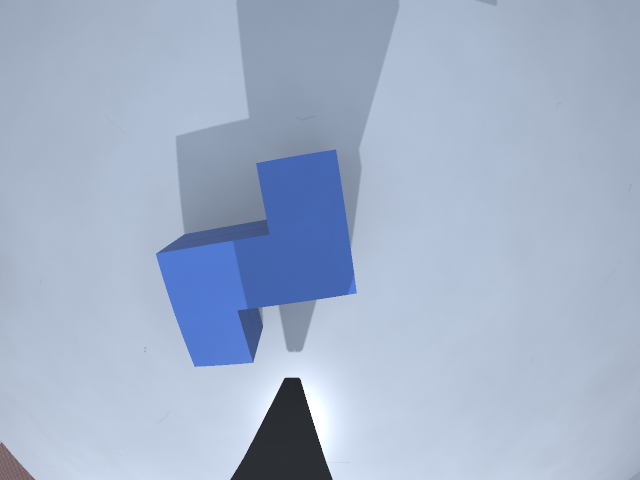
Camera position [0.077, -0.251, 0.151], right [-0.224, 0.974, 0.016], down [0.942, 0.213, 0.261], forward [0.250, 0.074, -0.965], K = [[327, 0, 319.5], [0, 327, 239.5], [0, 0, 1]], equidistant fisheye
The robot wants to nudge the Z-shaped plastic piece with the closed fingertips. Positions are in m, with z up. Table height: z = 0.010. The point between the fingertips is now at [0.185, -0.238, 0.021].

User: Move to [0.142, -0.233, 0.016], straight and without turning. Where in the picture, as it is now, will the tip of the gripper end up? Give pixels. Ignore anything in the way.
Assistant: [322, 305]

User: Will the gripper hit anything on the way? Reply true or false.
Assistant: false
